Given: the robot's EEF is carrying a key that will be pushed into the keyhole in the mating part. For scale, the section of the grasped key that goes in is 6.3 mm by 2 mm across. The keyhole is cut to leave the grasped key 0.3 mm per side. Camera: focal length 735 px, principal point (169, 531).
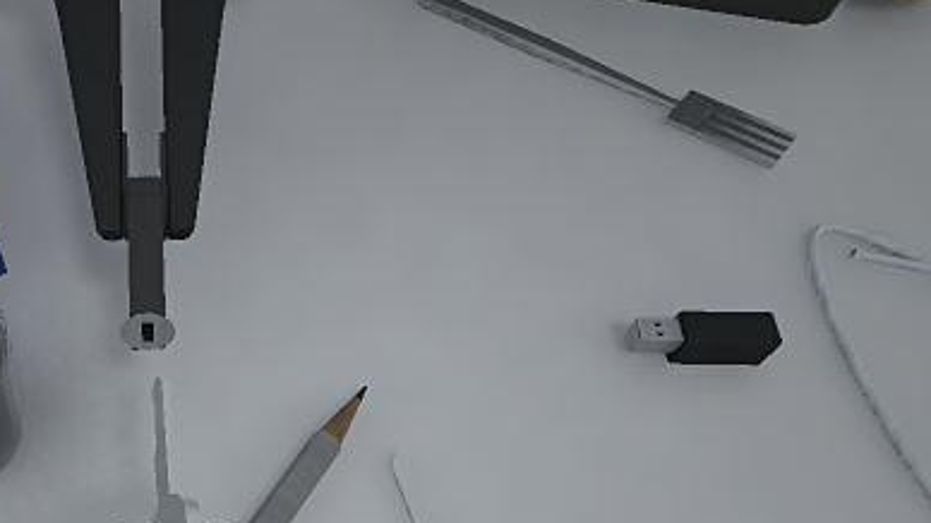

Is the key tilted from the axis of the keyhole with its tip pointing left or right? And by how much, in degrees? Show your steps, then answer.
Tip at (159, 380)
30 mm back along its center line: (166, 490)
If it were straight, that would be at (163, 504)
The difference has a component of 3.5 px right
At about 5.07 px/mm, that's 3.5 / 5.07 = 0.7 mm
Its tail end leans asin(0.7 / 30) = 1° that way, so its tip points left
So: left, 1°
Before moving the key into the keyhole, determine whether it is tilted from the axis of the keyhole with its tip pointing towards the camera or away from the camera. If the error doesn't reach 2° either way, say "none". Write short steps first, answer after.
If it were straight, the key would be seen about 54° from end-on
It's seen about 45° from end-on
Its tail end leans 54 - 45 = 9° towards the camera, so its tip points away from the camera
So: away
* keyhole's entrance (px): (147, 332)
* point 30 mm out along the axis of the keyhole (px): (150, 449)
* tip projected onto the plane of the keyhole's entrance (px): (158, 335)
